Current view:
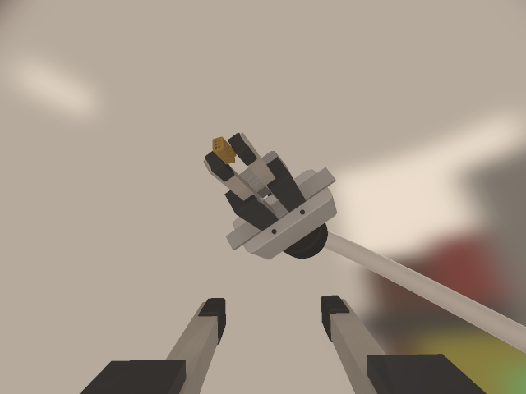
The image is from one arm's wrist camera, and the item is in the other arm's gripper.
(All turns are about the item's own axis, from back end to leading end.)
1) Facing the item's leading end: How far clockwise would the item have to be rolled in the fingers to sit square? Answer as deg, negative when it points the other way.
-25.7
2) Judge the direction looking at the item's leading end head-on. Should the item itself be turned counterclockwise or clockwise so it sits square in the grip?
Counterclockwise
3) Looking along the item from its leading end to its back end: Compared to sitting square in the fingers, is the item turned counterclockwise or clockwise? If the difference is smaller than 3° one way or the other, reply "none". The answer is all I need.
Clockwise
